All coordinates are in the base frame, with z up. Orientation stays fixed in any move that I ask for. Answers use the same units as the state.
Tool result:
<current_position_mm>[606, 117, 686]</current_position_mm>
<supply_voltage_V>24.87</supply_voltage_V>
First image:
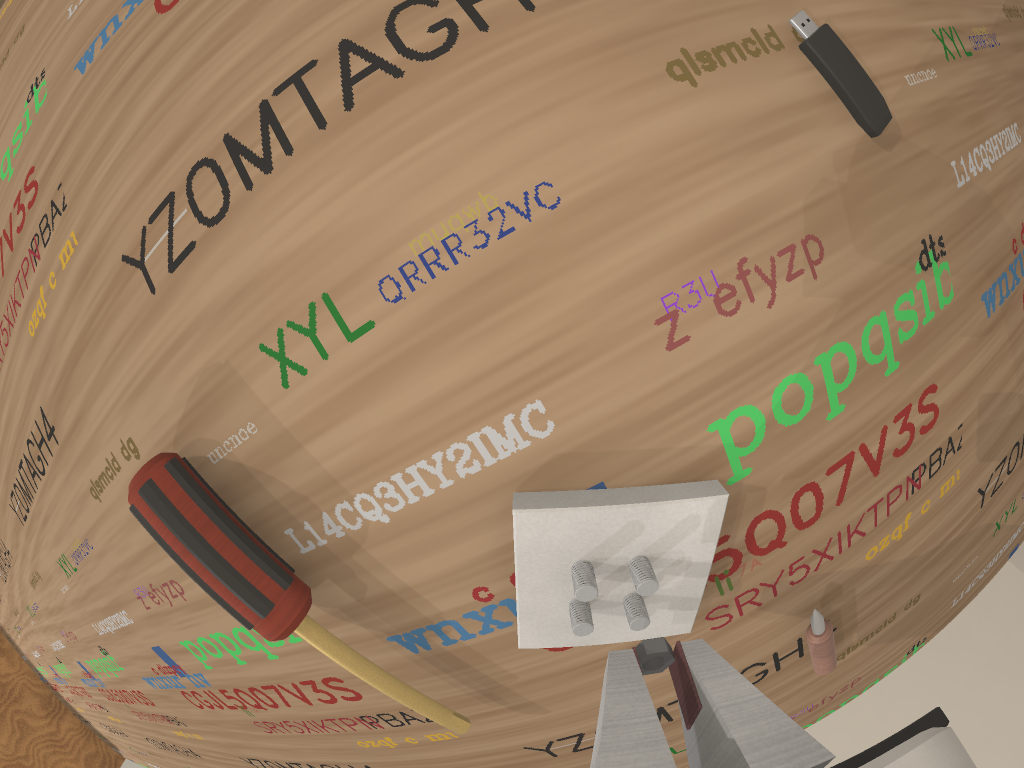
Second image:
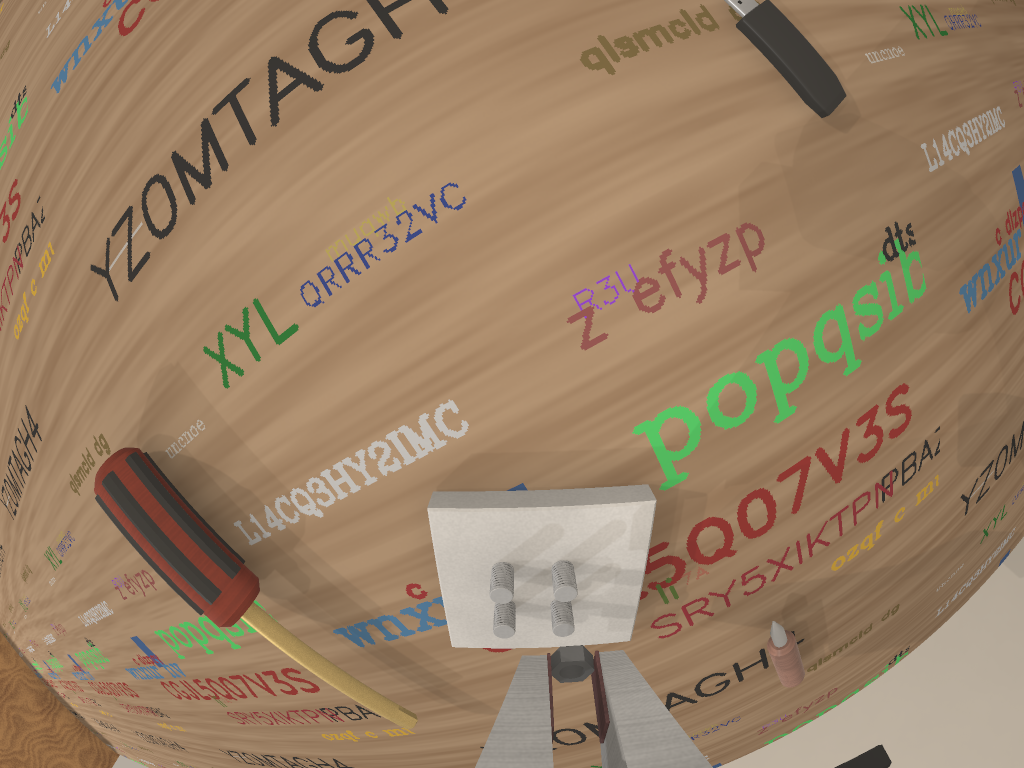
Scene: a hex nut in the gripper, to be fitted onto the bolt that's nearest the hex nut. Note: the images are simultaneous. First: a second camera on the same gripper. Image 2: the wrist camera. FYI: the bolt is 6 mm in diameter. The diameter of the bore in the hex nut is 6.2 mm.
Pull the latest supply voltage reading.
24.87 V

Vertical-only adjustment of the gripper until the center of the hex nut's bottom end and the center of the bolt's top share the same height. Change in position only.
[0, 0, -8]

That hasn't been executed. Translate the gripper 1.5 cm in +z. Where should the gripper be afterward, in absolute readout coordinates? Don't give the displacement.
[606, 117, 701]
